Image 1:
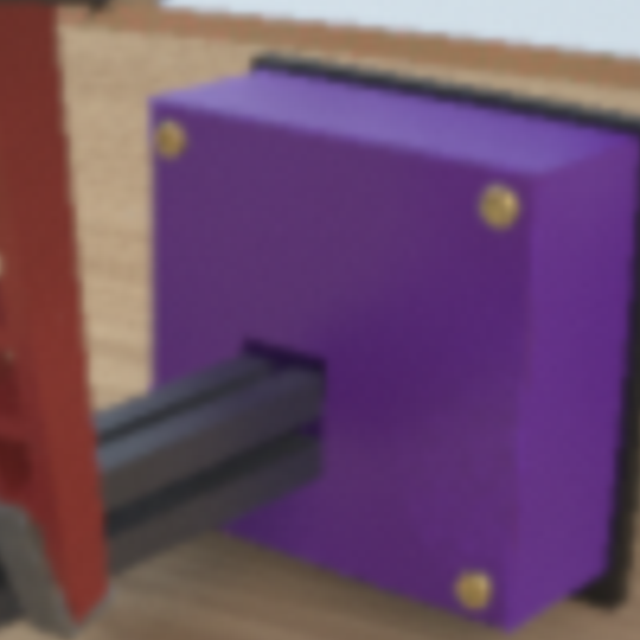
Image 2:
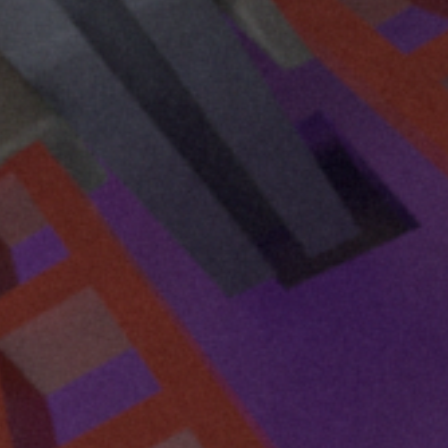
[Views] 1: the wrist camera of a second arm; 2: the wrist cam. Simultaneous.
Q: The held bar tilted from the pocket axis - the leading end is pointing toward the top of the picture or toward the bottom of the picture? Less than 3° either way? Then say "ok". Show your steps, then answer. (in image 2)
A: Leading end at (247, 207)
50 mm back along its center line: (123, 47)
If it were straight, that would be at (123, 47)
The difference has a component of 0.0 px toward the top of the picture
At about 10.48 px/mm, that's 0.0 / 10.48 = 0.0 mm
Its tail end leans asin(0.0 / 50) = 0° that way
So: ok

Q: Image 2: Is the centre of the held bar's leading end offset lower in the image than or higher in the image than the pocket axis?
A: lower
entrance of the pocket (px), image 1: (282, 397)
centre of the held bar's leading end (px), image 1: (281, 415)
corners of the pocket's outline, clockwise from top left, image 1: (241, 335), (326, 358), (322, 459), (239, 433)
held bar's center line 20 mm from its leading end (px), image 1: (191, 455)
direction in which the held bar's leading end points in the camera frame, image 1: [0.73, -0.26, 0.63]
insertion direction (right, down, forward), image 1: [0.73, -0.26, 0.63]
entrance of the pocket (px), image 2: (303, 198)
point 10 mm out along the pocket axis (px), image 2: (285, 171)
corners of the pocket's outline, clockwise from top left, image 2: (196, 173), (321, 109), (422, 226), (284, 291)
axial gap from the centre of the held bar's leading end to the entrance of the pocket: 7.2 mm
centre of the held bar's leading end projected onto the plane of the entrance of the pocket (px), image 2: (261, 225)
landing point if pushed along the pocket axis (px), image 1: (311, 402)

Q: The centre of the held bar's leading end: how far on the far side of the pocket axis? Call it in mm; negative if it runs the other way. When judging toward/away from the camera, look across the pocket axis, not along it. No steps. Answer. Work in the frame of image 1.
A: -4.9

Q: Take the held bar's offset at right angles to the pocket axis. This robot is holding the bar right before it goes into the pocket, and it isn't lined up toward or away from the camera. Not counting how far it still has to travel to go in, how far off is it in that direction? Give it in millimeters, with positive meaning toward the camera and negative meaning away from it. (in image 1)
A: +4.9 mm
